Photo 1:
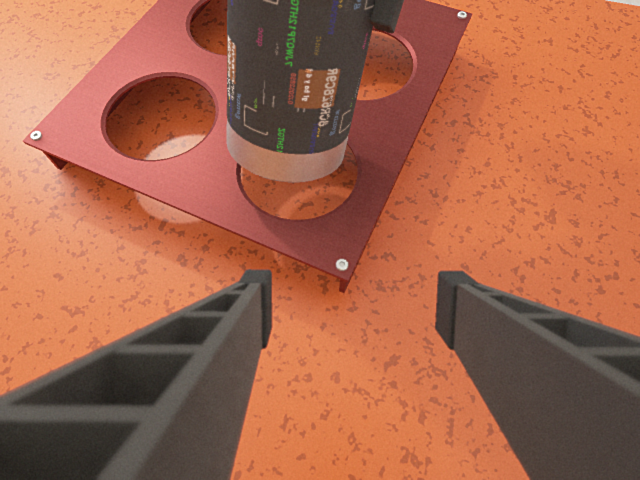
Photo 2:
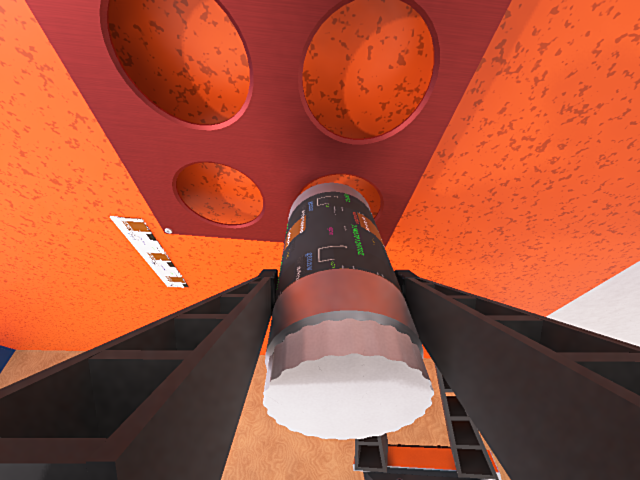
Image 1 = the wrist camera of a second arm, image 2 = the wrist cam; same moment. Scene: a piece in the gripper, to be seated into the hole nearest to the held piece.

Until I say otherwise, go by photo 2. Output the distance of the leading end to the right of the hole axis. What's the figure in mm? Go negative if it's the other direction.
-6

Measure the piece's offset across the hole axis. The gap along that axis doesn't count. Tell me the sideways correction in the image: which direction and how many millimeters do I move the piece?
Right, 6 mm

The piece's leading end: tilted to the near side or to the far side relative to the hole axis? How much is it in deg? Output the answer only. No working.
20° to the far side

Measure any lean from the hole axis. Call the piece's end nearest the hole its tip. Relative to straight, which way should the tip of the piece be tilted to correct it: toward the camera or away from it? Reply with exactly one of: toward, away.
toward

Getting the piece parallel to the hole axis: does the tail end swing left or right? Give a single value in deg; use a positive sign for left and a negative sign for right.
3
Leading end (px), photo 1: (285, 148)
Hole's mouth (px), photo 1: (298, 167)
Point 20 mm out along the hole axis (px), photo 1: (297, 142)
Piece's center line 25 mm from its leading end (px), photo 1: (291, 102)
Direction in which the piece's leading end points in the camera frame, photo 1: [-0.15, 0.71, 0.69]
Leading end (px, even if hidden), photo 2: (329, 220)
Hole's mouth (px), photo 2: (338, 209)
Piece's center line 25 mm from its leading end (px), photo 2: (331, 239)
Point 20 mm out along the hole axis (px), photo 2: (339, 230)
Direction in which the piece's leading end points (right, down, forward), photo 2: [0.00, -0.57, 0.82]
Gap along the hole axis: 12 mm
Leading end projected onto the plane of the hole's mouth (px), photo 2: (329, 208)
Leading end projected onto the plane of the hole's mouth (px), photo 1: (287, 162)
